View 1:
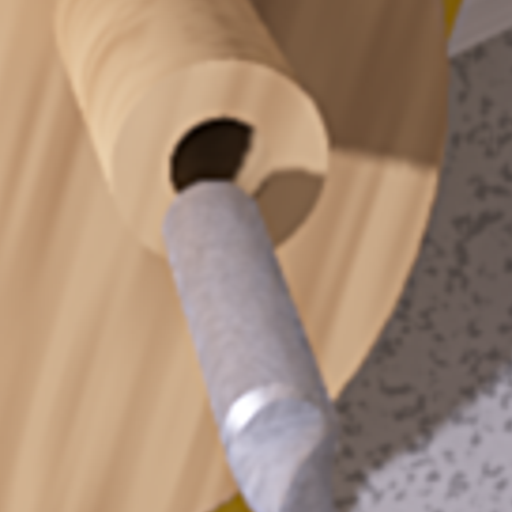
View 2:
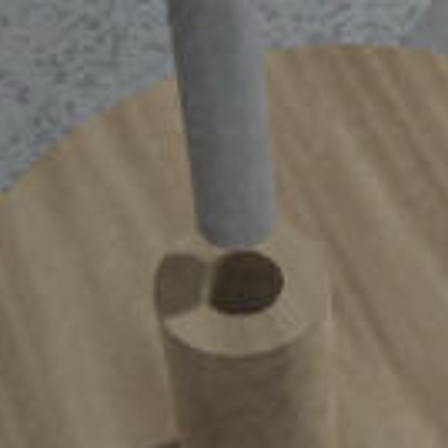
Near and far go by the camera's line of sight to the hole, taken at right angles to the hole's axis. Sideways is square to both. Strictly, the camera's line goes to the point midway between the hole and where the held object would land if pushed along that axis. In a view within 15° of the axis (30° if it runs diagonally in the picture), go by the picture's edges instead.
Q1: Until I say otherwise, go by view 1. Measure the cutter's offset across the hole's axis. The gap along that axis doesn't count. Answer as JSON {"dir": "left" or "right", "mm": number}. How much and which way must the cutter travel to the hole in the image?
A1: {"dir": "right", "mm": 3}
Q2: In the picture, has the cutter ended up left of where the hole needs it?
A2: Yes
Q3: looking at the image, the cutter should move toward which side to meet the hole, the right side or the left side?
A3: the right side
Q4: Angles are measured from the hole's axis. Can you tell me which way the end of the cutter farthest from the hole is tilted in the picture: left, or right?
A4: Left
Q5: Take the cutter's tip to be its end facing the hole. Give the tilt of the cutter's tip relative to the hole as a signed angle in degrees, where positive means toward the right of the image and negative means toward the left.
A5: +3°
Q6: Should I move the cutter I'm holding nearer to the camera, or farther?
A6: I should move it nearer.
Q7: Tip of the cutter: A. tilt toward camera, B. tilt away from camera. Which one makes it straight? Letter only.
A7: B
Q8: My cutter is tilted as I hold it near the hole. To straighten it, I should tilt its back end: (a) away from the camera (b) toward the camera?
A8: b
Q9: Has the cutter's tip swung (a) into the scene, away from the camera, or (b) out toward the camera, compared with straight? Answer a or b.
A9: b
